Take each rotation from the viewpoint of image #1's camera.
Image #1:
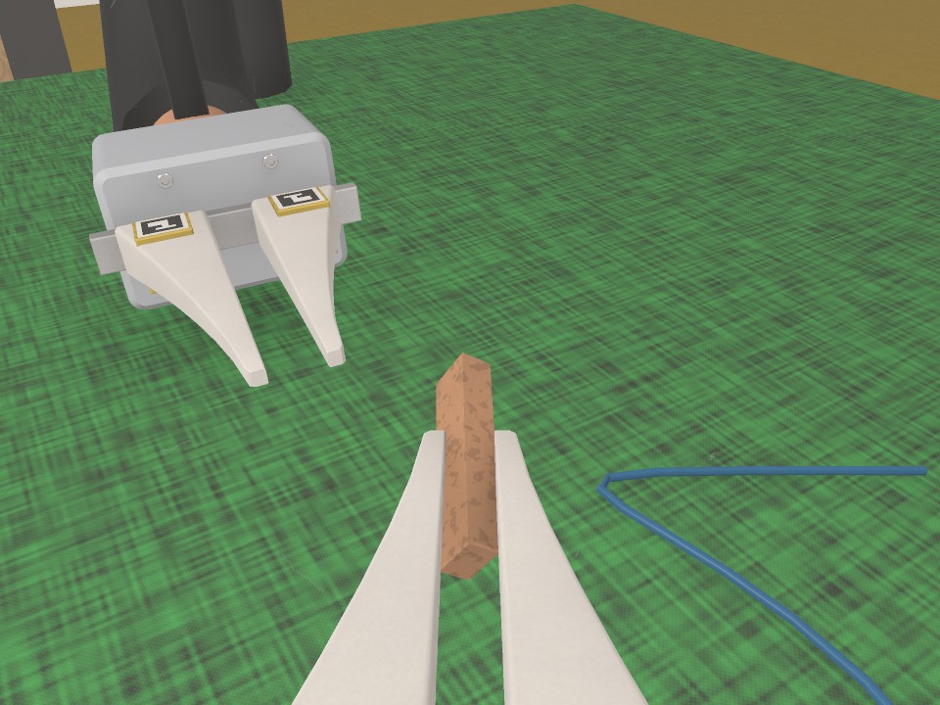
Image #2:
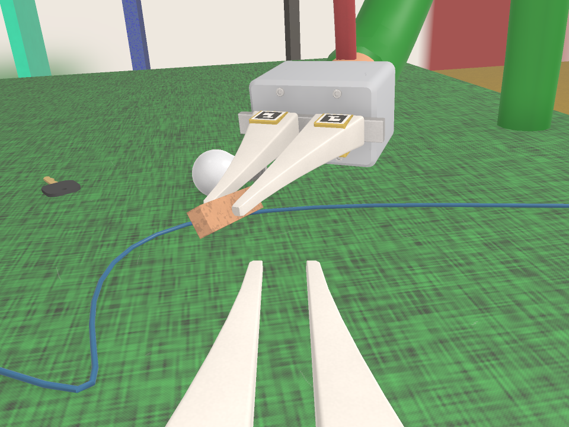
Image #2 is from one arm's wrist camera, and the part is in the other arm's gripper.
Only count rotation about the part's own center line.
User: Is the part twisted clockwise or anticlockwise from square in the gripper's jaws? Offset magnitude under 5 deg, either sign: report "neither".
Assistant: Clockwise
